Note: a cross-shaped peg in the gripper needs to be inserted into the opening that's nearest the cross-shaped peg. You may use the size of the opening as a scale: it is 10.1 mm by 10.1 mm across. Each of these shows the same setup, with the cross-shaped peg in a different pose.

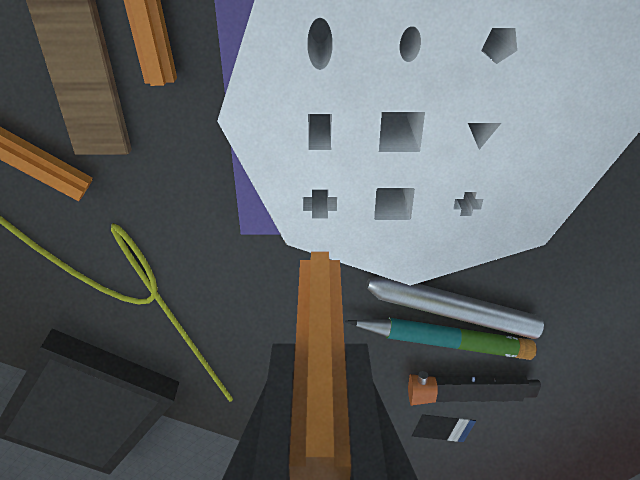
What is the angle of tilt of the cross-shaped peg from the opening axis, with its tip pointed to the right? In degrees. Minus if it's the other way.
0.0

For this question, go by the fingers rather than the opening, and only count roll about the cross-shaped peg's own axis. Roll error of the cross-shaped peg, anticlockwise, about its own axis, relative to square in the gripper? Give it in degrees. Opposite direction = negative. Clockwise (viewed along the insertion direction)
0.0

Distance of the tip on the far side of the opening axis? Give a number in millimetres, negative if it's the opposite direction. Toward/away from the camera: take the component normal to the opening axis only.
0.0

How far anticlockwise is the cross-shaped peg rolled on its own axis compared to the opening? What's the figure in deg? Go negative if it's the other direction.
0.0

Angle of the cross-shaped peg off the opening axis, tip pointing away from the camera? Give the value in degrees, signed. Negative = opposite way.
0.0

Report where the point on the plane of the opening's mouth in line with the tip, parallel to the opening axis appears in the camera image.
(319, 204)

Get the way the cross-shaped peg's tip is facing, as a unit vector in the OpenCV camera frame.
[0.00, -0.58, 0.82]

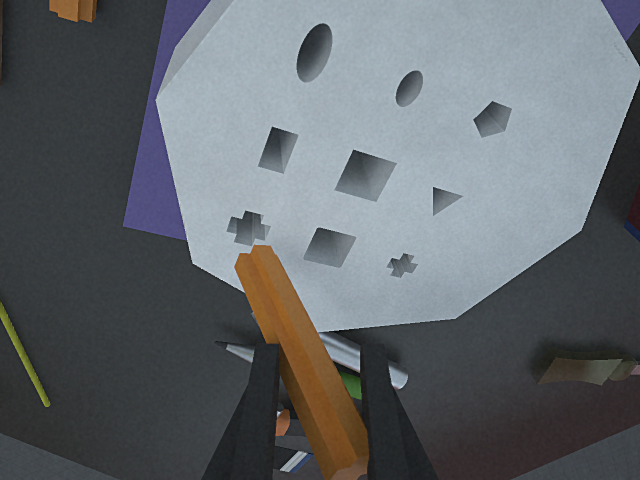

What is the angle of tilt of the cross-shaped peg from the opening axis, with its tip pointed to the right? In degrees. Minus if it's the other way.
-17.5

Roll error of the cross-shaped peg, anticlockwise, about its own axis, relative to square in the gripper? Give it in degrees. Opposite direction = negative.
-25.0

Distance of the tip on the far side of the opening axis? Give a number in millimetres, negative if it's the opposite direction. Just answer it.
2.6

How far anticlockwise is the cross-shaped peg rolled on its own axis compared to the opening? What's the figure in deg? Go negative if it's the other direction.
-1.6

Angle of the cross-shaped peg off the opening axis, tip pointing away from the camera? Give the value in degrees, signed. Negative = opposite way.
-5.1

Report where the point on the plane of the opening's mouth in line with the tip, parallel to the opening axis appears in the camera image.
(255, 237)

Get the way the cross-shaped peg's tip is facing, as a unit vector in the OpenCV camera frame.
[-0.40, -0.64, 0.65]

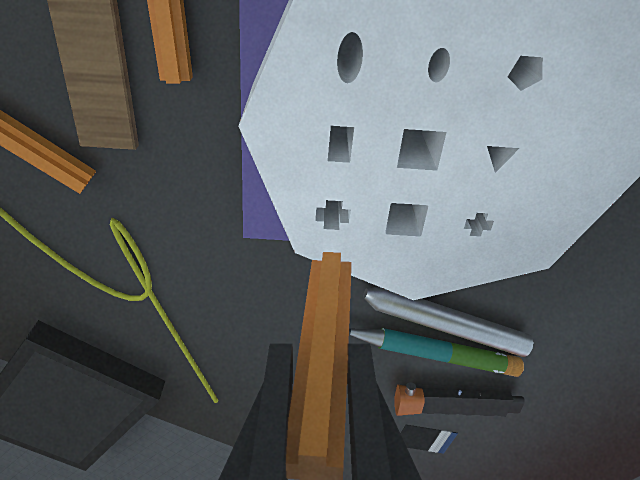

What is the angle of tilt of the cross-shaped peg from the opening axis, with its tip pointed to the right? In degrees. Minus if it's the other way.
4.4

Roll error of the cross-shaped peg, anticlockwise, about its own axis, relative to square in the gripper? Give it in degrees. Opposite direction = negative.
0.0

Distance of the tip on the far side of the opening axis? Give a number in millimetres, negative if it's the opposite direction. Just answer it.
-2.5

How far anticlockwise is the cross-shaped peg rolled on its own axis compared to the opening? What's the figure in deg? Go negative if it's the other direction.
4.4

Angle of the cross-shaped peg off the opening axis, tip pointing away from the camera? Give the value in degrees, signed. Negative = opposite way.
0.5

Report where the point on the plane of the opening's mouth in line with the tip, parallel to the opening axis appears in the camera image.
(329, 208)

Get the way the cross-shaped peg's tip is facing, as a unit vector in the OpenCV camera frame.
[0.08, -0.57, 0.82]

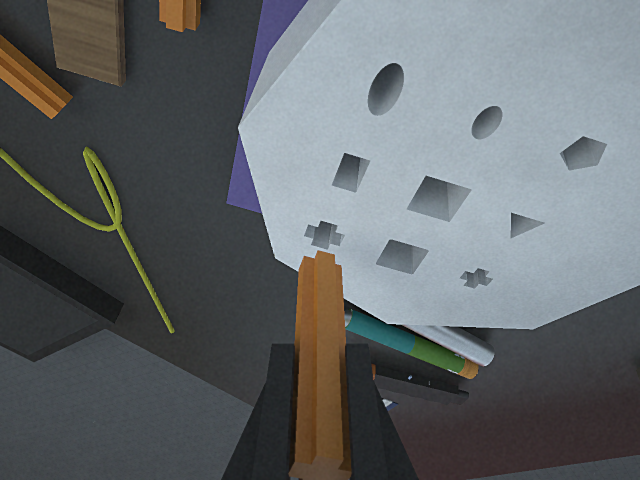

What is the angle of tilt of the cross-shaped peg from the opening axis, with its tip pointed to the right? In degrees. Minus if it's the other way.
-5.8

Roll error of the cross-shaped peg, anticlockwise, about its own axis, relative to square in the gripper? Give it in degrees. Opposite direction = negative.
-18.1

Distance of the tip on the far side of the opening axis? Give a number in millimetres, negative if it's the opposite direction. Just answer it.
-1.6

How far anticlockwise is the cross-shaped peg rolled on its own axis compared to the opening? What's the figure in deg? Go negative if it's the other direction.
-2.0

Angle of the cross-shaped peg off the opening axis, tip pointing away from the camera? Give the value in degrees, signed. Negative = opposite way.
12.6

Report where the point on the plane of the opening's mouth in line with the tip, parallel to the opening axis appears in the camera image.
(326, 231)

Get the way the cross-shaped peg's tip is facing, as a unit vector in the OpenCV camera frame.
[0.00, -0.58, 0.82]

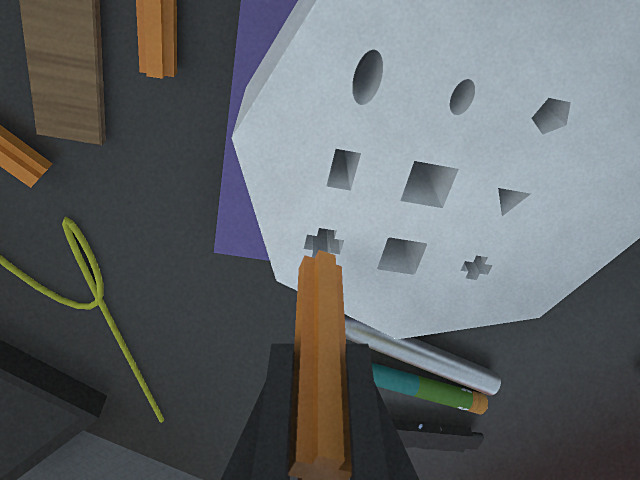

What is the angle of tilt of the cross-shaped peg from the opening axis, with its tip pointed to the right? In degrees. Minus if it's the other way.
1.7

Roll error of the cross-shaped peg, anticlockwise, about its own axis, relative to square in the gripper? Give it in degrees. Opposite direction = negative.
-20.5

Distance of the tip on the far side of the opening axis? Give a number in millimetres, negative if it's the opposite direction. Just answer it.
-1.7

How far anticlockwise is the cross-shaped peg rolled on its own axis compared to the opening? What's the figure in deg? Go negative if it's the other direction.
-8.6

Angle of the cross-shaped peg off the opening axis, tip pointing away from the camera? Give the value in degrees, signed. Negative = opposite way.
0.0

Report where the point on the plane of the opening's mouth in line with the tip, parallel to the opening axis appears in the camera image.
(318, 239)

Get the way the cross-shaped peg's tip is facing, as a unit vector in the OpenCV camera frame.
[0.00, -0.58, 0.82]
